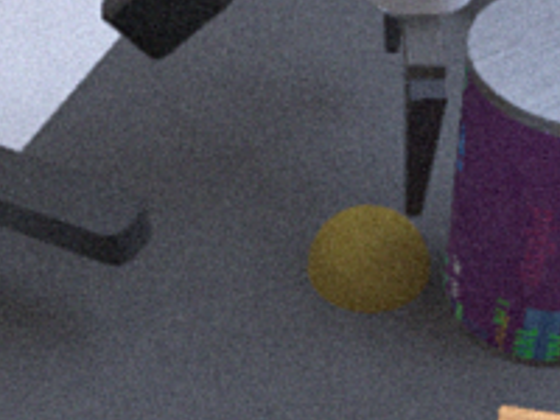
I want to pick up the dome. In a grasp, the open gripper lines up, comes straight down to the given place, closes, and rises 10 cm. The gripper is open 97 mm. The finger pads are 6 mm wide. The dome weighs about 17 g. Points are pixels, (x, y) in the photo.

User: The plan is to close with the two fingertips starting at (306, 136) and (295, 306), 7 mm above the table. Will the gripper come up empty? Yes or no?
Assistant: Yes
